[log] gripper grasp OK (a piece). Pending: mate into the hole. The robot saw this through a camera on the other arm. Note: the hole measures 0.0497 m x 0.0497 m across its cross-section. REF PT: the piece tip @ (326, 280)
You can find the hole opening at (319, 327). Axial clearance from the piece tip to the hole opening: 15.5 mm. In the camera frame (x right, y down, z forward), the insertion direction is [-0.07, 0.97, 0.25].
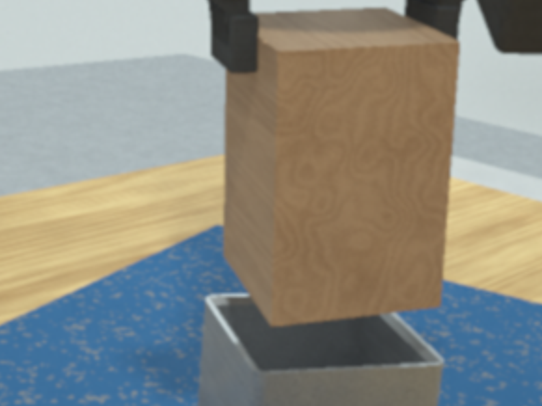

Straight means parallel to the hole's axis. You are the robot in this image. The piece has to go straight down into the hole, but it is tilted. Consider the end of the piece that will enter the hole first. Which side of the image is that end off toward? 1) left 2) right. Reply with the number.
2

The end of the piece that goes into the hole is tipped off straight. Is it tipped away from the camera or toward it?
away

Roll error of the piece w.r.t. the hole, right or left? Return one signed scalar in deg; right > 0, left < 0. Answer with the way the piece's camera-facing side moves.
0

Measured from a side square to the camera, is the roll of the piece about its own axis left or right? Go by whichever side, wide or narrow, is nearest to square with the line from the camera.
right

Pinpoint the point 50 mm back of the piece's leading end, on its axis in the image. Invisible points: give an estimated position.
(333, 114)

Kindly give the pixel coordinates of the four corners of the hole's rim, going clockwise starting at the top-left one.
(215, 299), (365, 294), (432, 359), (263, 368)

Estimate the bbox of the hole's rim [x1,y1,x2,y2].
[215, 294, 432, 368]

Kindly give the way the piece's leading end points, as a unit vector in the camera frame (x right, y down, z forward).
[-0.01, 0.95, 0.31]

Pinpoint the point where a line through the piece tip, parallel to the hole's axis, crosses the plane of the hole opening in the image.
(321, 330)
